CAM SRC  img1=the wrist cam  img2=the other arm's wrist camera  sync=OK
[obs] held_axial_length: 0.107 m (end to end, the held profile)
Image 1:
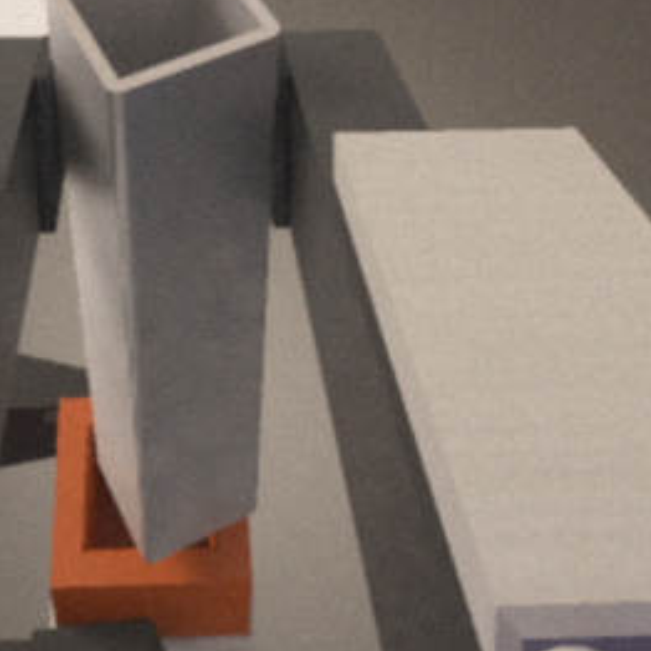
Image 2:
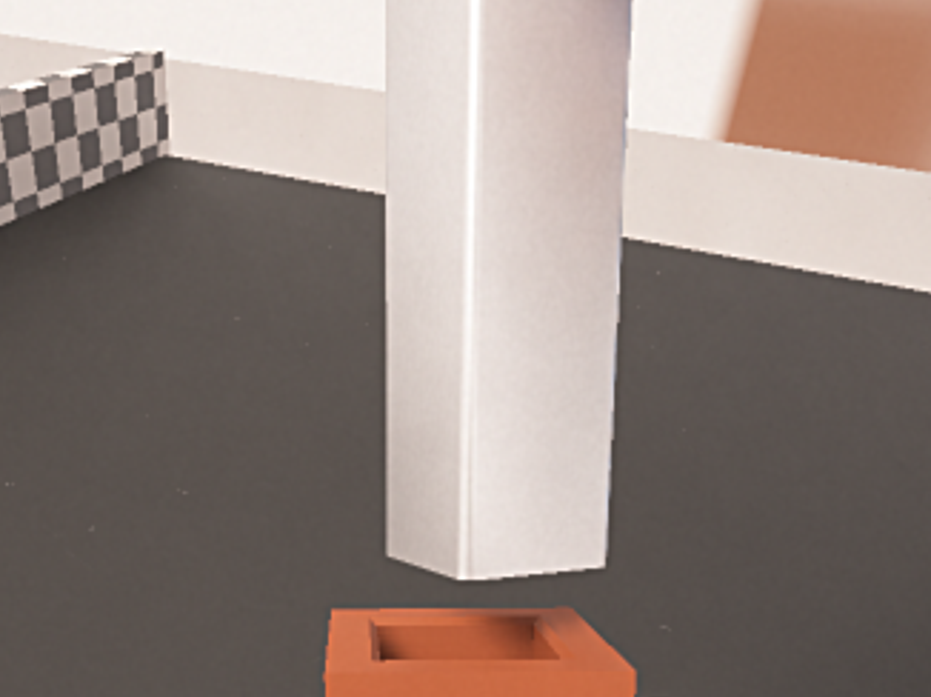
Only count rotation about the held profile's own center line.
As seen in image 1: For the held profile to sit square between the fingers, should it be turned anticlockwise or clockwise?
Clockwise

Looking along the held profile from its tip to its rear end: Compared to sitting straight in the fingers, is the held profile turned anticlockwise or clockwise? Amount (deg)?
Clockwise, 25 degrees

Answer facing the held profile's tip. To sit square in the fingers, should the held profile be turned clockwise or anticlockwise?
Anticlockwise
